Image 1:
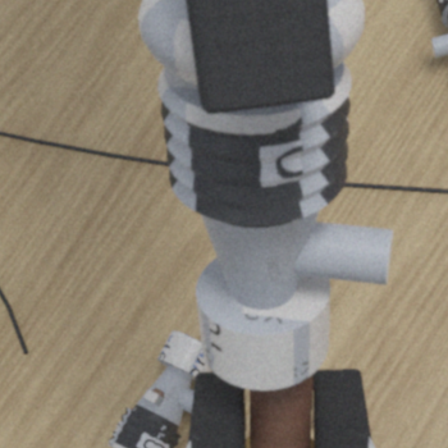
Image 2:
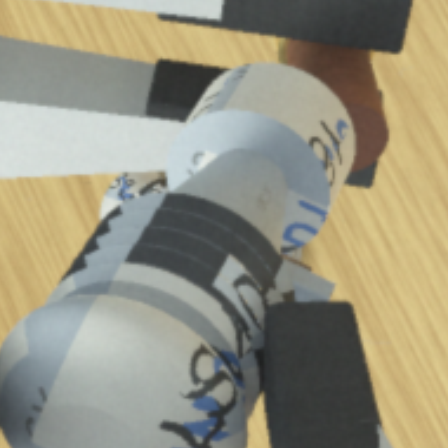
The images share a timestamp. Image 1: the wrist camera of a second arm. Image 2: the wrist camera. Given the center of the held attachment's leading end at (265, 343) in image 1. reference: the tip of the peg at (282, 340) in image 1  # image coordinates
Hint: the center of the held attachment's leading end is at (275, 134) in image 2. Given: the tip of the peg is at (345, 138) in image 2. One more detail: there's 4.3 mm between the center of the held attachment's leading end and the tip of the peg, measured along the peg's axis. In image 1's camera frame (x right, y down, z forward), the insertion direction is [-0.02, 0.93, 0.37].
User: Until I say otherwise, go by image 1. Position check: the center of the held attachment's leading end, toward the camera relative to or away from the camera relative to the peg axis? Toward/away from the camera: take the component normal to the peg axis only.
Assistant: Toward

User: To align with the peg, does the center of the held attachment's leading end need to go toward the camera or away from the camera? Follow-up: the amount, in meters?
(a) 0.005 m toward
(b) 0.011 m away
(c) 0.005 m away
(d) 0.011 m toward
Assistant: b

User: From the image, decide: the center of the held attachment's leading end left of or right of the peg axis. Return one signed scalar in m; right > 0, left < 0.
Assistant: -0.003

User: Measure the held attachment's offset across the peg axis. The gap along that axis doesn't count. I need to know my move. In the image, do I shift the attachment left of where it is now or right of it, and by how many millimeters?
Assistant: Right of it, 3 mm

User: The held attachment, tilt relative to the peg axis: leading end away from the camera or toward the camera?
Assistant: Away

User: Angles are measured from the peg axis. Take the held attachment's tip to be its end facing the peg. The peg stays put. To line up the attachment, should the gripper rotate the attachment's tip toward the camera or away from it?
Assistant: Rotate the tip 22.2° toward the camera.

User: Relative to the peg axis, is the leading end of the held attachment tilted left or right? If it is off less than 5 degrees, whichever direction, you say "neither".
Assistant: neither

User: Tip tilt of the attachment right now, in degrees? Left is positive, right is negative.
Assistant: -1.8°
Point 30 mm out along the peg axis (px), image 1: (284, 185)
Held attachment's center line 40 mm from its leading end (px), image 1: (257, 152)
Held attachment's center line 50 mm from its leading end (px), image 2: (152, 351)
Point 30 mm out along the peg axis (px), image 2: (376, 278)
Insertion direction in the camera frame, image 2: [-0.01, -0.62, 0.79]
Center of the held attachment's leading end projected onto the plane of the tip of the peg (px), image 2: (273, 116)
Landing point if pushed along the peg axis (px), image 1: (265, 365)
